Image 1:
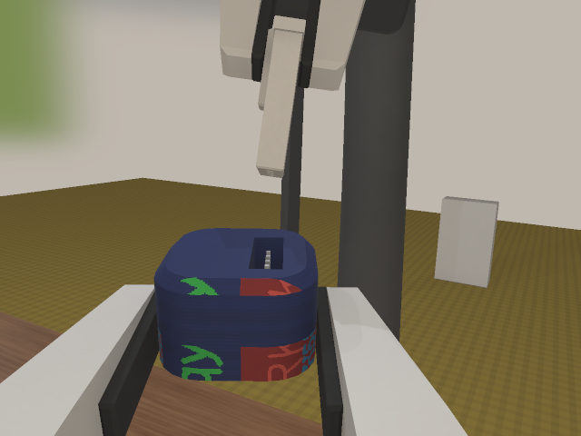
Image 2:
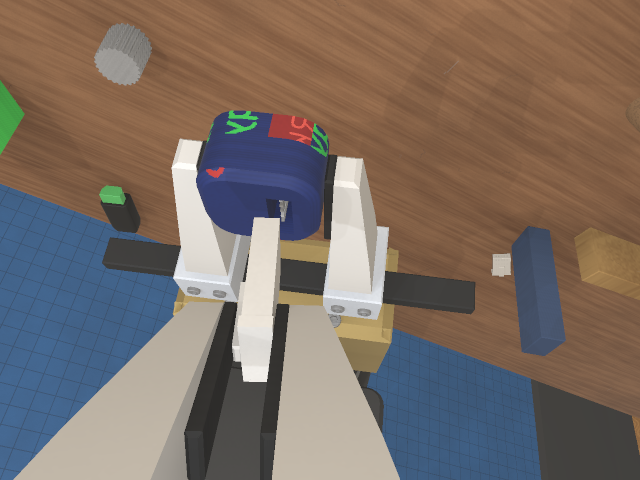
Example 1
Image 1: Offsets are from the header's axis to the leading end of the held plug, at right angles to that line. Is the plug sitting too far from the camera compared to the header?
Yes
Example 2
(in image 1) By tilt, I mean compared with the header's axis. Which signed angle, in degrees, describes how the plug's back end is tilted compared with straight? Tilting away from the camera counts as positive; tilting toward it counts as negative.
+18°
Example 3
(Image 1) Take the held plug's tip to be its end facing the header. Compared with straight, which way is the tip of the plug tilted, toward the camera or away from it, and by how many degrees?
Toward the camera, 18°
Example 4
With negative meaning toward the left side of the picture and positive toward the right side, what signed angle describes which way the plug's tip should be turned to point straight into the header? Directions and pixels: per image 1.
+8°
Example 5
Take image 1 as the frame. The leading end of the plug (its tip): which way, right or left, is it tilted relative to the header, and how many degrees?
Left, 8°
